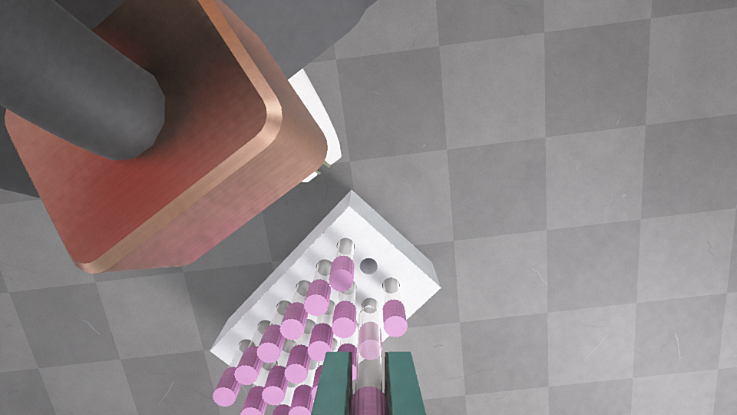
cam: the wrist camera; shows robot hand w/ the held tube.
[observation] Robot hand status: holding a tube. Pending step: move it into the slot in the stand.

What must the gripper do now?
It's lined up and straight, so guide it straight in.
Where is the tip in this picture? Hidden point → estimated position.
(368, 307)
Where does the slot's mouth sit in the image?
(368, 266)
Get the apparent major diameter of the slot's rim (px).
18 px
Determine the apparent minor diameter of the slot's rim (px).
16 px
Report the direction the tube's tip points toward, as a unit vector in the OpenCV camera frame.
[0.00, -0.28, 0.96]
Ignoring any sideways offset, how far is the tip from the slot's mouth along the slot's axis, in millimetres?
42.8 mm
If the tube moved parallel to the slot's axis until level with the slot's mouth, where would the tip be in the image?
(368, 265)
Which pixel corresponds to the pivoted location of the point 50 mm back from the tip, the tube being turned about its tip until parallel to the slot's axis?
(368, 387)
